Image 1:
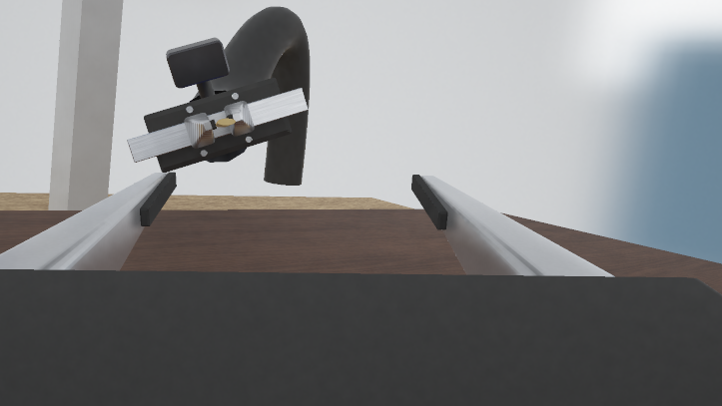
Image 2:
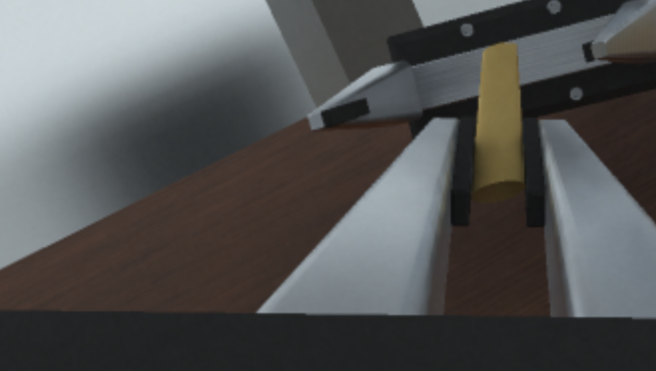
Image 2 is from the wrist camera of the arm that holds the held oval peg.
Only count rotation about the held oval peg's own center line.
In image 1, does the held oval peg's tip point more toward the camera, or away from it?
toward

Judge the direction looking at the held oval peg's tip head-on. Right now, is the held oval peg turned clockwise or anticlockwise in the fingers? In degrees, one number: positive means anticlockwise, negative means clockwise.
-15

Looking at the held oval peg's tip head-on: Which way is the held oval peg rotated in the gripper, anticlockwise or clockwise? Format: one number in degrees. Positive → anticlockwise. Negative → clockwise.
-15

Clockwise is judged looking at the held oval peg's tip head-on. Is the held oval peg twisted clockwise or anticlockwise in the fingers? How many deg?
clockwise, 15°
